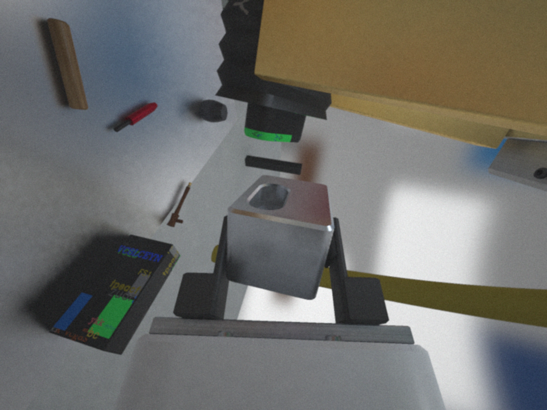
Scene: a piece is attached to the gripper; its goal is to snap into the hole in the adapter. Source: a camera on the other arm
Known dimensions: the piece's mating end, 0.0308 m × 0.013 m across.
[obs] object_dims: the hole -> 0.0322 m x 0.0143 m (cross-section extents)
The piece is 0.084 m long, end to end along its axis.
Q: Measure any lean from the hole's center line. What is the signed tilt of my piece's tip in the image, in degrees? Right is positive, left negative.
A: -5.0°
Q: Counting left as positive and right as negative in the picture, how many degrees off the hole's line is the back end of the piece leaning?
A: -5.0°
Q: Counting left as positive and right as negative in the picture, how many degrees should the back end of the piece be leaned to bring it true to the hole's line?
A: 5.0°
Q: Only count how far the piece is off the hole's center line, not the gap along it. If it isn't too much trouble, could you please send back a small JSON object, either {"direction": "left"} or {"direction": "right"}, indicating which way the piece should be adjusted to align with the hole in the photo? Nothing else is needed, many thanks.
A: {"direction": "right"}
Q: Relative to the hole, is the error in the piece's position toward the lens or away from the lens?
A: Away from the lens
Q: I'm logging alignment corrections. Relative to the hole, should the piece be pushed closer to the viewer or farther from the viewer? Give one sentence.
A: It should be pushed closer to the viewer.
